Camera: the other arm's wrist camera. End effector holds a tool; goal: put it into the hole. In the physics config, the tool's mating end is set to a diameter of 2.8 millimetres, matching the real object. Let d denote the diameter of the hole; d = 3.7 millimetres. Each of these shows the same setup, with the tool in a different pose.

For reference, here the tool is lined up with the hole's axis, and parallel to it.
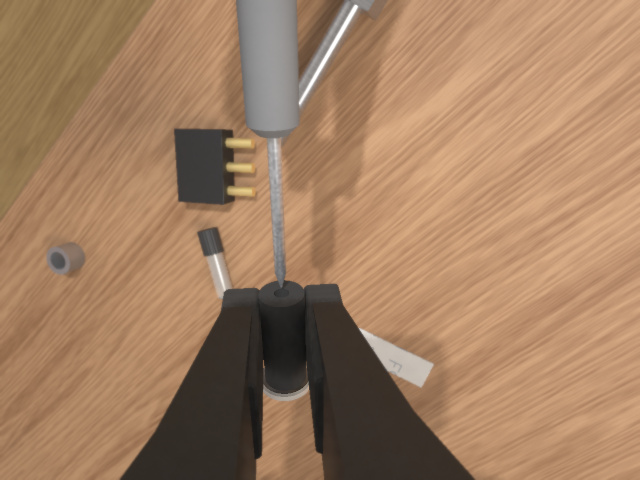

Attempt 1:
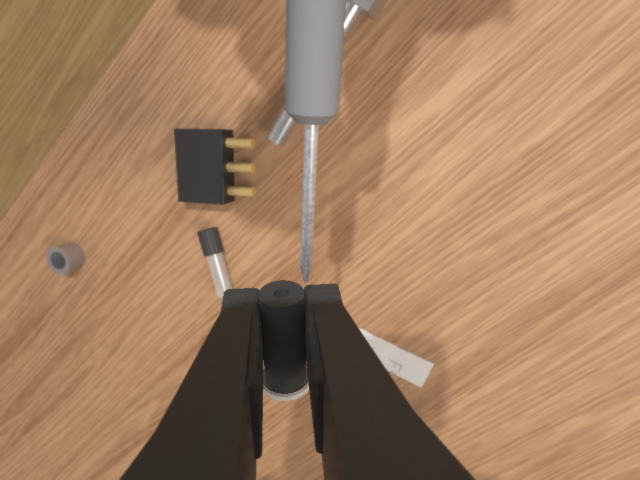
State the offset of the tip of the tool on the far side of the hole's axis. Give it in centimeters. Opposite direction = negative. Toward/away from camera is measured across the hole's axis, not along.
-0.24
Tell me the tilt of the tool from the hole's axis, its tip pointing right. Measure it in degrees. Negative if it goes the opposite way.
-3

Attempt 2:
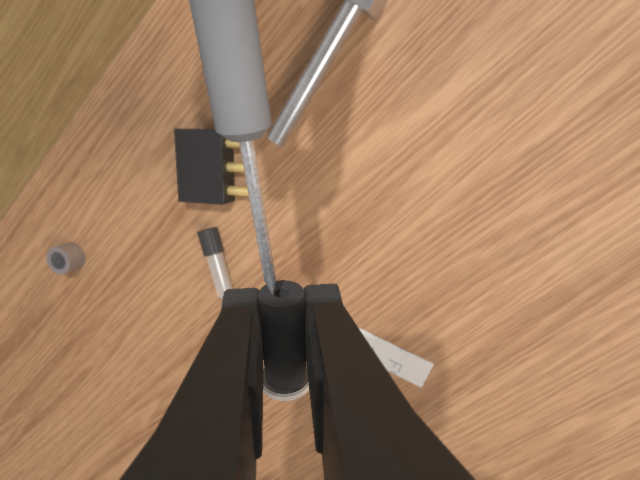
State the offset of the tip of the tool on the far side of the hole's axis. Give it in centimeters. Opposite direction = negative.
-0.36
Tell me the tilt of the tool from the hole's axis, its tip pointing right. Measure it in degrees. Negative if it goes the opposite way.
5

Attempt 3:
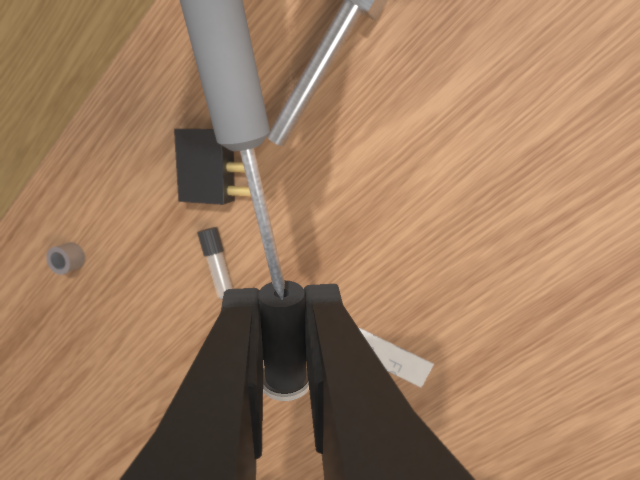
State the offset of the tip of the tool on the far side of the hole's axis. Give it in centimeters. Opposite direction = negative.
-0.28
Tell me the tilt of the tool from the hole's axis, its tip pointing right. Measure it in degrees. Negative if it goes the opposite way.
9
